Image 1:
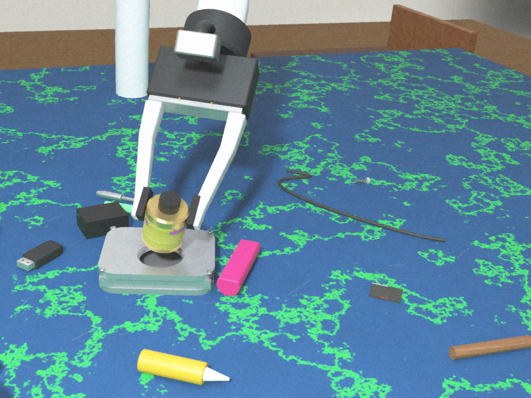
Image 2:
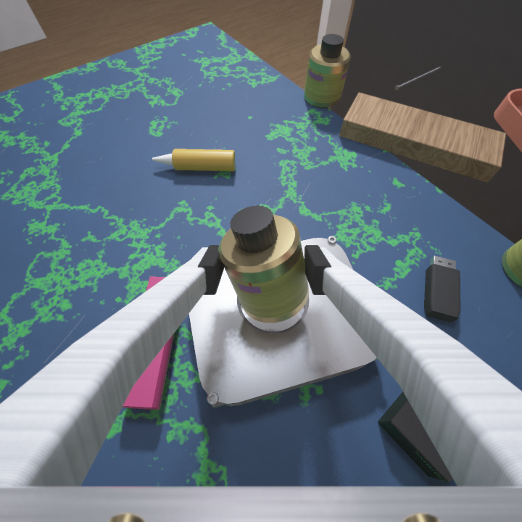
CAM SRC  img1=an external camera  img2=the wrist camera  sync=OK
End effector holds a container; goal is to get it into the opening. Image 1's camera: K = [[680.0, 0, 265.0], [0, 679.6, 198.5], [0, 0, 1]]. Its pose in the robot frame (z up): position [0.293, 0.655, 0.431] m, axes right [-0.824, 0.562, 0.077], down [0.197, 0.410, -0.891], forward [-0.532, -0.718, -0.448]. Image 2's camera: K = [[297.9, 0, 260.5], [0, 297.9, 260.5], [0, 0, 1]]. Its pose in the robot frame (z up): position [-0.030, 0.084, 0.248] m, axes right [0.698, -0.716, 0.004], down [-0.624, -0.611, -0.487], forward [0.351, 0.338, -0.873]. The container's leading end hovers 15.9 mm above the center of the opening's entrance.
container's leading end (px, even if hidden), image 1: x=162, y=238
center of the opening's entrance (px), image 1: x=160, y=254
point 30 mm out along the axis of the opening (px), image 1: x=161, y=228
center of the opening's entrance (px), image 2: x=272, y=297
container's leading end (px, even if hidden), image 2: x=274, y=294
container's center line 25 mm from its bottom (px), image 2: x=266, y=266
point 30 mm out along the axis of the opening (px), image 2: x=274, y=277
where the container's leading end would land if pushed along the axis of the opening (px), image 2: x=273, y=304
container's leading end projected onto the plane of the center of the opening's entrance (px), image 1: x=161, y=252
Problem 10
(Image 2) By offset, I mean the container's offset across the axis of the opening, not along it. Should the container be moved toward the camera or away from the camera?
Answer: away from the camera
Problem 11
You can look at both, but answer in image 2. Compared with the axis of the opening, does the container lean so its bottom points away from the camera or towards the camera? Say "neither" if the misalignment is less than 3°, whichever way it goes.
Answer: towards
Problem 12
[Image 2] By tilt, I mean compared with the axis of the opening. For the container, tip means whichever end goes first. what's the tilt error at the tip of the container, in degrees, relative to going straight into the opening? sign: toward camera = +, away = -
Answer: +13.4°
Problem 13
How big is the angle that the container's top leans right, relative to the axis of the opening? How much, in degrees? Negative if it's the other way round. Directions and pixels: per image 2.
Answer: -14.5
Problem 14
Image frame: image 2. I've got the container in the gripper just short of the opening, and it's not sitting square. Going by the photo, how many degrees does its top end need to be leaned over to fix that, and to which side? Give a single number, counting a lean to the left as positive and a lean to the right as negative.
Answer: -14.5°
